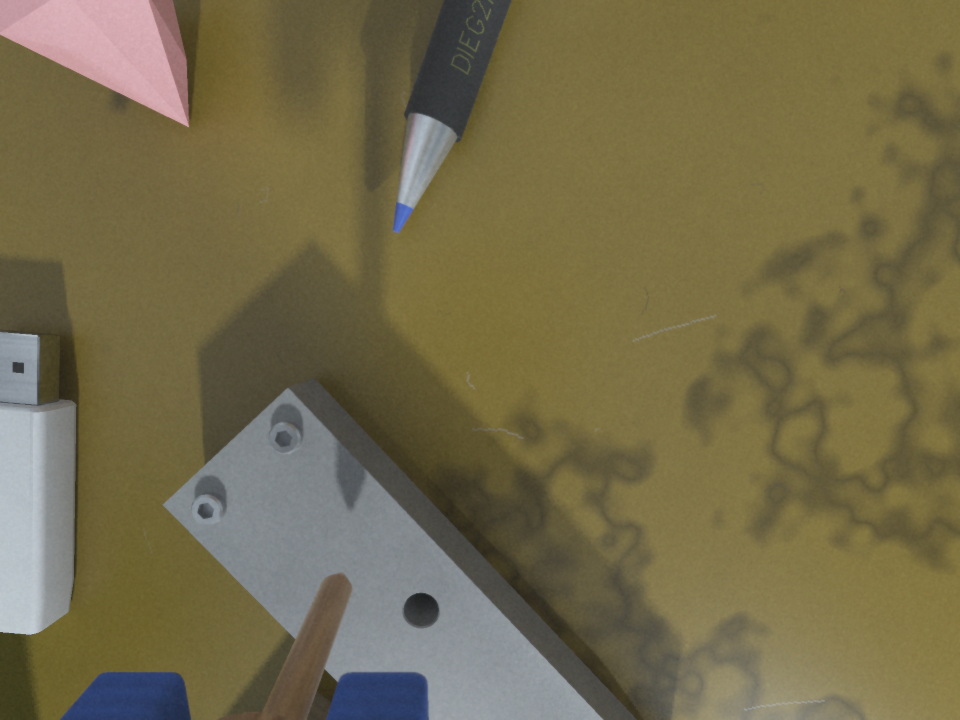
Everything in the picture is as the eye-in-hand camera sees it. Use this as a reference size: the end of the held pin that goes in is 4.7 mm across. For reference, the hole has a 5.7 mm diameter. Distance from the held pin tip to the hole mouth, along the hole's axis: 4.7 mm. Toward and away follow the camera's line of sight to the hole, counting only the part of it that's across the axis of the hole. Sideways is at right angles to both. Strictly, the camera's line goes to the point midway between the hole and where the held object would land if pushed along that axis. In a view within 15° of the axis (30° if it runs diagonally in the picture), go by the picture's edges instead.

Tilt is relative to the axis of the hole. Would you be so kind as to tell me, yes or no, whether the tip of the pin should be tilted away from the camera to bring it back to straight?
Yes
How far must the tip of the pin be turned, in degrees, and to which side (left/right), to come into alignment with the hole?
4 degrees, right
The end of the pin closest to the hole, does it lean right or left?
It leans left.
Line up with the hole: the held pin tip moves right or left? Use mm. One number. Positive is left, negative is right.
-13.6
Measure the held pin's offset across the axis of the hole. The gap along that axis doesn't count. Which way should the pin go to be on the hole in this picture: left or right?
right
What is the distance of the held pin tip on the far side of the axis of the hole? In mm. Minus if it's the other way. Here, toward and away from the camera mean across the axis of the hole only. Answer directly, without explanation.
-3.8
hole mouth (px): (421, 610)
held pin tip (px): (341, 575)
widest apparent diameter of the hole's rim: 35 px
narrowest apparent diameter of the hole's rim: 33 px
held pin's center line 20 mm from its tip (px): (294, 691)
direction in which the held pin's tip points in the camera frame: [0.00, -0.24, 0.97]
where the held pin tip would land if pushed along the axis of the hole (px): (349, 560)
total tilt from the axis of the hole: 9°
